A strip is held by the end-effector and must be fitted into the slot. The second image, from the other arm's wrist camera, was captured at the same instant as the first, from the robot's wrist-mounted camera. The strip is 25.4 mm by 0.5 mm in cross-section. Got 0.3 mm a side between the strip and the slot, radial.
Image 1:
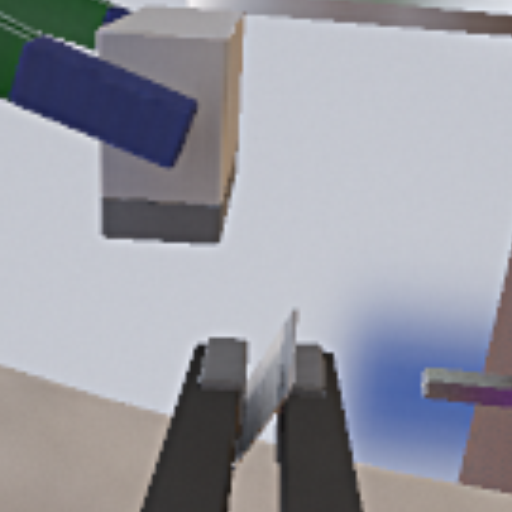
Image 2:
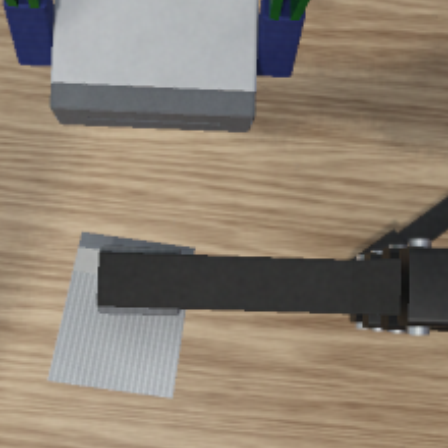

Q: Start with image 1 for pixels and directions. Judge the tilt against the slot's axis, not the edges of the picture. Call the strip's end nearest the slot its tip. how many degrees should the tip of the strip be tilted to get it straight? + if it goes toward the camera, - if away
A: -8.0°
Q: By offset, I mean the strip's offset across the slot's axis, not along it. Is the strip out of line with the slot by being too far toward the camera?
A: No
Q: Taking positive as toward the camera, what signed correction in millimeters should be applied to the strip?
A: +2.4 mm
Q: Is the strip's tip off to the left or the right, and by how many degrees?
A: The right, 26.0°
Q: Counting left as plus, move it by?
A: 18.6 mm
